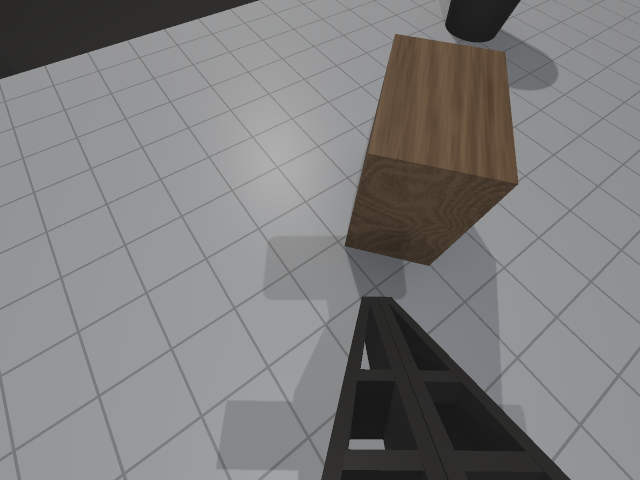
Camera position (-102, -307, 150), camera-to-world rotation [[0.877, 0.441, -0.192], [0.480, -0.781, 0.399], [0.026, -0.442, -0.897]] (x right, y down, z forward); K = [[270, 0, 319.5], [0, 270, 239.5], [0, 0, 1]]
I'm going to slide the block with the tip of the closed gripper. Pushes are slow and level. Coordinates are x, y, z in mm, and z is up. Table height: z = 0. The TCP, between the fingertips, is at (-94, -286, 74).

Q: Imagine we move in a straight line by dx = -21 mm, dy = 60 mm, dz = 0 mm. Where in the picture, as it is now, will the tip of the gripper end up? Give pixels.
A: (387, 147)

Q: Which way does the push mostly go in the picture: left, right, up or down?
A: up

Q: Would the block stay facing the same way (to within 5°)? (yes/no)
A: no
